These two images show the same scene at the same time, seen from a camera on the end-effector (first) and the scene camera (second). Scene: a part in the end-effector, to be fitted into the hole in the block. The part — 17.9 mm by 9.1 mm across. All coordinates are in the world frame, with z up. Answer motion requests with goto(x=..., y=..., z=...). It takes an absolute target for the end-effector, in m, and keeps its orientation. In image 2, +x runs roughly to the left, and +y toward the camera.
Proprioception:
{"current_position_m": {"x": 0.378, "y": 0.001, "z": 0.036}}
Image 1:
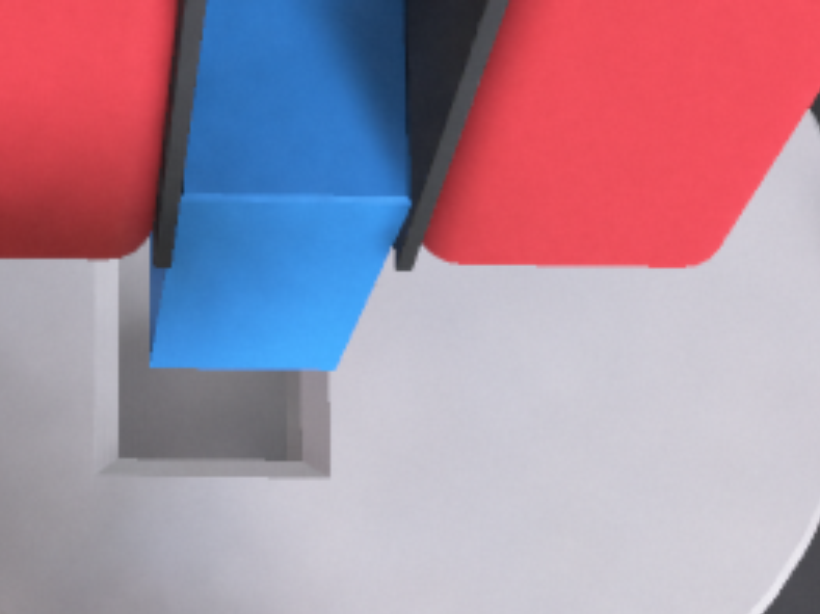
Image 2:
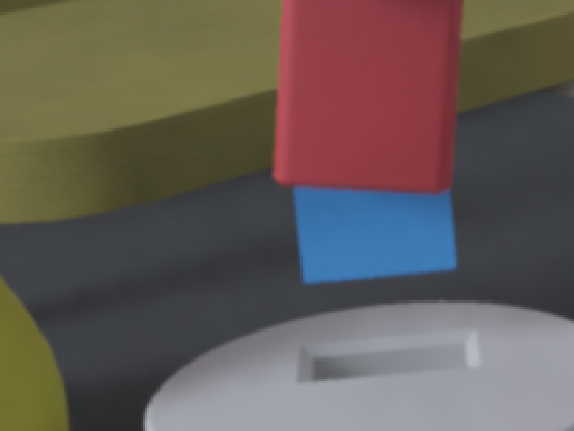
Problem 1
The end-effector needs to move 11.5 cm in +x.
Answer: goto(x=0.493, y=0.001, z=0.036)
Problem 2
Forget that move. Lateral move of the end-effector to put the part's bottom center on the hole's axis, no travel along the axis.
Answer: goto(x=0.378, y=0.001, z=0.036)
